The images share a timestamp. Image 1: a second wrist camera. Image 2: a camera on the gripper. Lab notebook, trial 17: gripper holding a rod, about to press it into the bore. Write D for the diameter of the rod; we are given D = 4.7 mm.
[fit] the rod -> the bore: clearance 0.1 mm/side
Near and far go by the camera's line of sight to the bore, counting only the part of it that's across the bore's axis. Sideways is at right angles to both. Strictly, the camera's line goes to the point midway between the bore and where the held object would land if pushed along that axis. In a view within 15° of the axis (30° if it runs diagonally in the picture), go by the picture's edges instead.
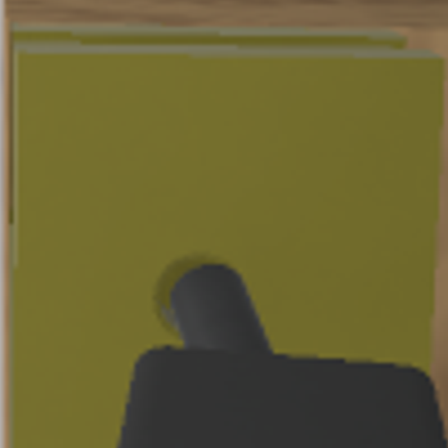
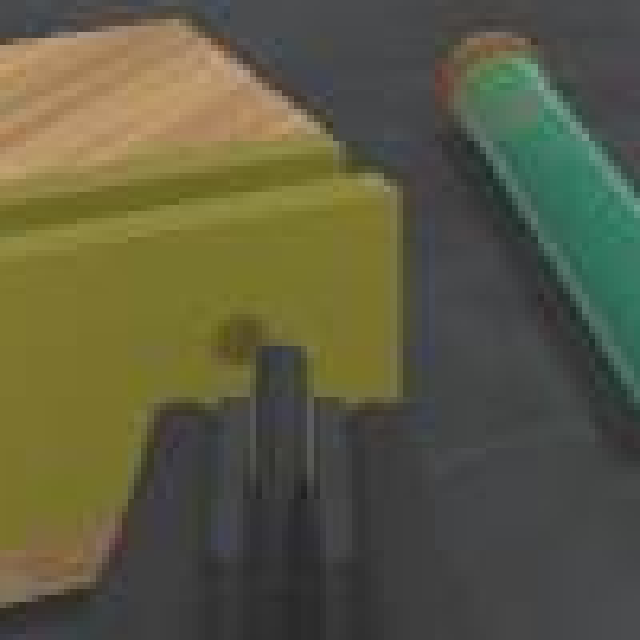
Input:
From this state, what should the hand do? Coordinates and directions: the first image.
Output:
Tilt the rod's back end 7° to the left and 22° toward the top of the picture, pivoting on its tip. Move the rod 0.2 cm toward the bottom of the picture. Then push it straight in.

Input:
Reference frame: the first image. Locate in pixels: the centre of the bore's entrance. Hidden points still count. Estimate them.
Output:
(199, 298)

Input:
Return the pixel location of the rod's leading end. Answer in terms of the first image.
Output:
(205, 289)

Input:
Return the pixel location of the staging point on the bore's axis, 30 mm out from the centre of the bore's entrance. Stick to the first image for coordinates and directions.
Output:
(261, 434)

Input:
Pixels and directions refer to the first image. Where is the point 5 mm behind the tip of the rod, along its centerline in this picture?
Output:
(224, 337)

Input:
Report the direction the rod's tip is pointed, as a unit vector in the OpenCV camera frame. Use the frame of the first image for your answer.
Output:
[-0.24, -0.57, 0.78]

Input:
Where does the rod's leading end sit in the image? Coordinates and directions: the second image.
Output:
(281, 360)

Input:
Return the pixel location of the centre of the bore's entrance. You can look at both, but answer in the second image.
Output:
(241, 343)

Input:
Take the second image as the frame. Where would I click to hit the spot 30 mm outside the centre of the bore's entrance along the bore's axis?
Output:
(384, 503)

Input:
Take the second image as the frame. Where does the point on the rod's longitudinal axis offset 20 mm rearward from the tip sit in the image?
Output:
(281, 506)

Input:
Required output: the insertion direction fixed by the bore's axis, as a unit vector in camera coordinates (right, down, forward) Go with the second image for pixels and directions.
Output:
[-0.37, -0.44, 0.82]

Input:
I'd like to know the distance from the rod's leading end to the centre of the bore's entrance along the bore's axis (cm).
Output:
0.5

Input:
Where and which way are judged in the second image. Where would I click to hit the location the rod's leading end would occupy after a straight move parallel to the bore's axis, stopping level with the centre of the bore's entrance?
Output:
(259, 337)

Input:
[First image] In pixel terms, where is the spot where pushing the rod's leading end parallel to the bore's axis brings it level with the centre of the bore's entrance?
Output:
(197, 271)
